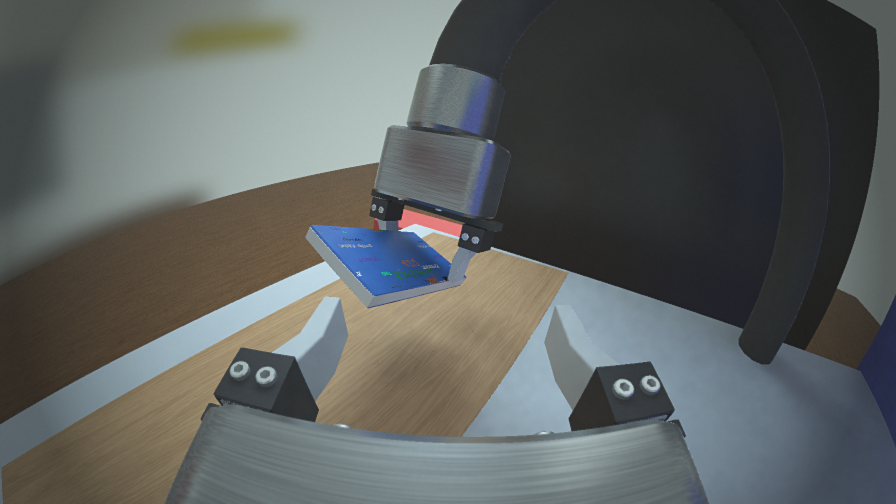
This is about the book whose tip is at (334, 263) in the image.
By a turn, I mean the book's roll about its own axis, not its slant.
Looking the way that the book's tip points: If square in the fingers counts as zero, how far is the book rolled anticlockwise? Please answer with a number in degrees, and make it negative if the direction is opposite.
19
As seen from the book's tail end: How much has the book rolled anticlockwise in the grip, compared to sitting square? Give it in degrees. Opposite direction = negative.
19
